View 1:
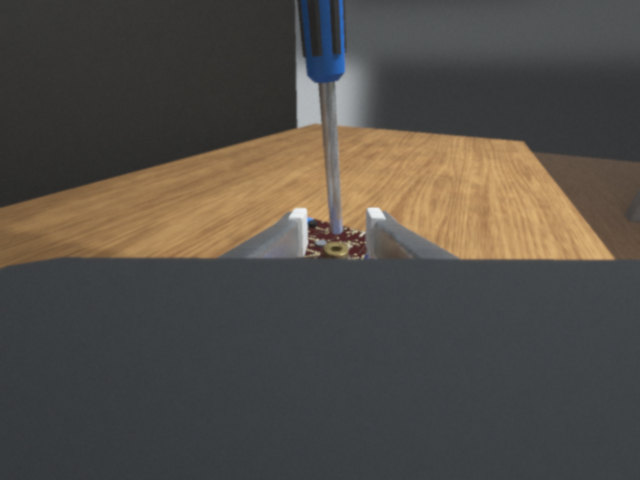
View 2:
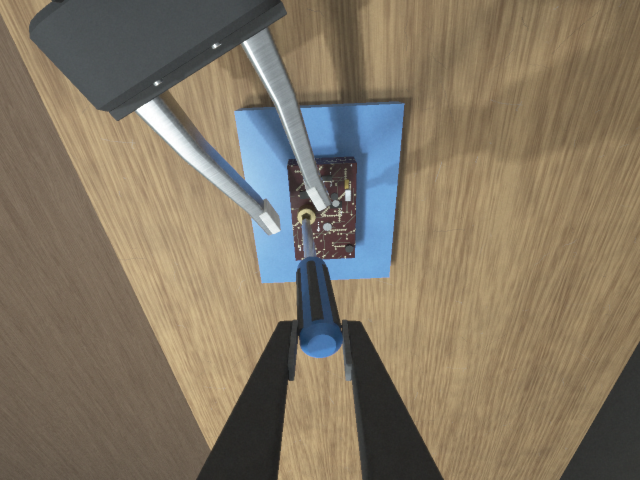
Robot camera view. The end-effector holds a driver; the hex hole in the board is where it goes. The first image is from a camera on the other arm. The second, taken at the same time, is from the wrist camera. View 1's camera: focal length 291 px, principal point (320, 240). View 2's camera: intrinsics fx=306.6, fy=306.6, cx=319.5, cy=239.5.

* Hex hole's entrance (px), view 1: (336, 248)
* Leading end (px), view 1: (336, 231)
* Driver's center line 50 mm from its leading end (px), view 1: (330, 147)
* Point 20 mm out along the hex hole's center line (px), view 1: (337, 218)
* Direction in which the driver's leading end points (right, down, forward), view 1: [0.09, 0.83, 0.55]
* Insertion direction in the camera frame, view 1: [-0.02, 0.87, 0.49]
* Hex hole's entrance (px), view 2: (306, 217)
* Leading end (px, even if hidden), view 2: (306, 222)
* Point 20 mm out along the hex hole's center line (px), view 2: (306, 228)
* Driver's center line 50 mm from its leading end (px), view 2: (309, 247)
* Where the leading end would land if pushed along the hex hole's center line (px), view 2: (306, 216)
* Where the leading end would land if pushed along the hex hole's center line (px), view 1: (335, 248)
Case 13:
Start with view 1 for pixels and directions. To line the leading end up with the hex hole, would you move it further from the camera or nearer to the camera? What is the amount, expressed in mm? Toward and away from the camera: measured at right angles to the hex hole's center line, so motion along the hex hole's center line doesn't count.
Further, 0.8 mm
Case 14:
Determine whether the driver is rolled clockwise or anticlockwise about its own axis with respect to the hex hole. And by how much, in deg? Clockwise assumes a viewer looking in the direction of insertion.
Can't tell exactly from this view: somewhere between 17° clockwise and 11° anticlockwise. A closer look or another angle would help.
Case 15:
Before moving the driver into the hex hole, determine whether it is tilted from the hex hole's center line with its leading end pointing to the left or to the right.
Right
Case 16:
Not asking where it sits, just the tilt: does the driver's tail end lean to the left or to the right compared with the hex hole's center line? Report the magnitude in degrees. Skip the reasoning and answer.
Left, 6°
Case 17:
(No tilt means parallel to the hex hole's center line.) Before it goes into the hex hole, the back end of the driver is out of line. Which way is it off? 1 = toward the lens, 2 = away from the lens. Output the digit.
1
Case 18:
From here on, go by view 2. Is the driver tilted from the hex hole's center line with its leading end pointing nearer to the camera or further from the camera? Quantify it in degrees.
Further, 7°
